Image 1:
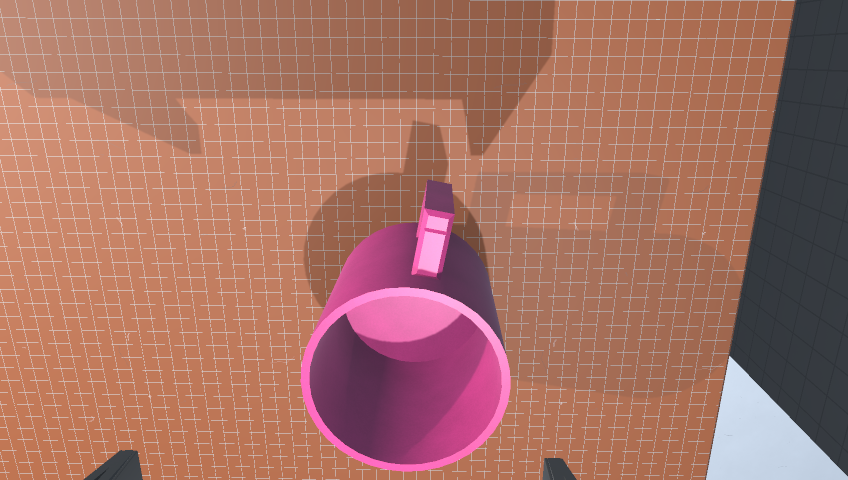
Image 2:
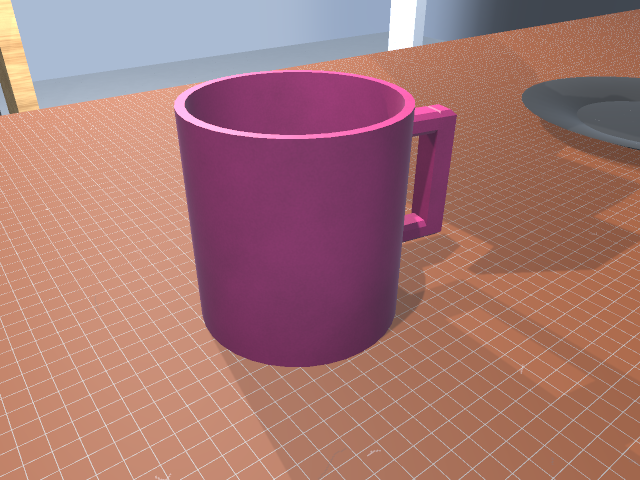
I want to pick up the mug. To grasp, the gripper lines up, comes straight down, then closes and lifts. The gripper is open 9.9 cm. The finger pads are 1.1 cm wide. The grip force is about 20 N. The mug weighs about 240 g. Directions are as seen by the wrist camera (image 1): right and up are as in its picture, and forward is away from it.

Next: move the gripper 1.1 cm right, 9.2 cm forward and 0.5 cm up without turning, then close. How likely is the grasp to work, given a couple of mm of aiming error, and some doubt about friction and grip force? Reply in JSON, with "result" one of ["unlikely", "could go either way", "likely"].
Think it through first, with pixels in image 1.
Open fingertips: (280, 364) and (523, 368)
Their height above the table: 8.4 cm
Way in: clear.
The fingers overlap it by 0.5 cm from their tips.
Width at the pads: 8.4 cm
Once gripped, the pads press on it about 5° from head-on.
Weight: about 240 g
Center of mass: (413, 316), 0.6 cm horizontally from the middle of where it's gripped
The pads can hold that.
Answer: {"result": "likely"}

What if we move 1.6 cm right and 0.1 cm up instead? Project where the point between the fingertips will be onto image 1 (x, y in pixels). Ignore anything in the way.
(406, 469)

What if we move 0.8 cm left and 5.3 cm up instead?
(307, 256)
